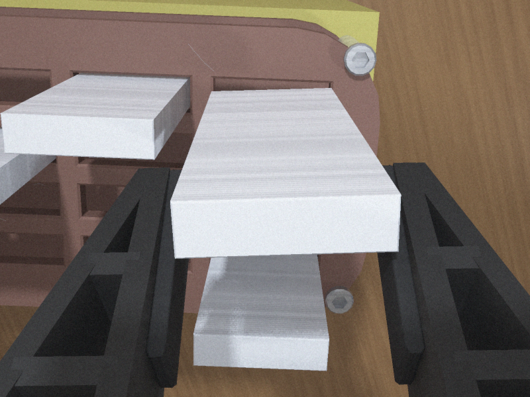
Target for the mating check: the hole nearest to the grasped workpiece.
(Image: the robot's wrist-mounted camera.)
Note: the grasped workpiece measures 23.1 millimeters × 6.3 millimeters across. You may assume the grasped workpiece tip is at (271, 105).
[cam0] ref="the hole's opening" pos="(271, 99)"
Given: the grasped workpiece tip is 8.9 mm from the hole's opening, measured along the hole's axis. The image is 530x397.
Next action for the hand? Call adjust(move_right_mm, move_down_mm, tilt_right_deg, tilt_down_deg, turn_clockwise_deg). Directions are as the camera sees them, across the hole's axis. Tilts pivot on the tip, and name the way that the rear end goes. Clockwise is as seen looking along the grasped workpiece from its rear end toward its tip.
adjust(-0.2, 0.4, -2, 0, 4)
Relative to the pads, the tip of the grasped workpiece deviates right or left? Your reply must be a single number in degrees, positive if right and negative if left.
-2
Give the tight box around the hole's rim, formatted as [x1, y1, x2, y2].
[212, 78, 330, 119]
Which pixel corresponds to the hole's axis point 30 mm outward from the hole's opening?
(269, 133)
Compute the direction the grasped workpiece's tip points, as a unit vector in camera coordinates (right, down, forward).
[-0.02, -0.33, 0.94]
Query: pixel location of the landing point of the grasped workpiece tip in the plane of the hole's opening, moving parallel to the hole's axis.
(272, 97)
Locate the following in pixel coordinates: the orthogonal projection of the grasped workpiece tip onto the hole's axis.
(270, 107)
